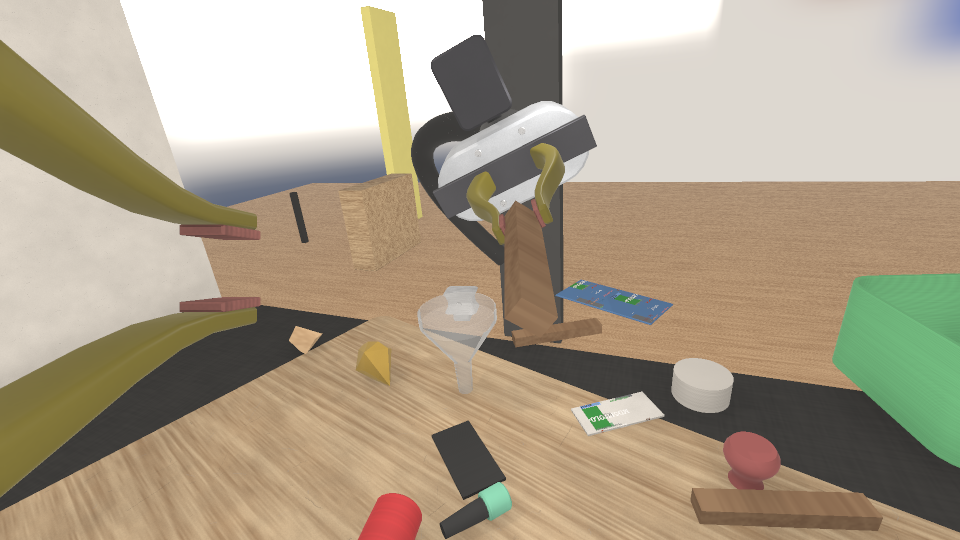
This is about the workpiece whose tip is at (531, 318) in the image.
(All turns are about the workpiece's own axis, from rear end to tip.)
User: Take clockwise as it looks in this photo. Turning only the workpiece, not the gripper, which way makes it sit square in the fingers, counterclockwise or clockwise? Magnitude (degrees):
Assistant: clockwise, 31°
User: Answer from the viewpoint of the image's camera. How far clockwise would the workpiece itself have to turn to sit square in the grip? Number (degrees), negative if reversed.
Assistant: +31
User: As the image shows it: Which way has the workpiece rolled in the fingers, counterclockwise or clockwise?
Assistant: counterclockwise
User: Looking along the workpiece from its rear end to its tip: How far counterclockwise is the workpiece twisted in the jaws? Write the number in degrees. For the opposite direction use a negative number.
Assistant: -31
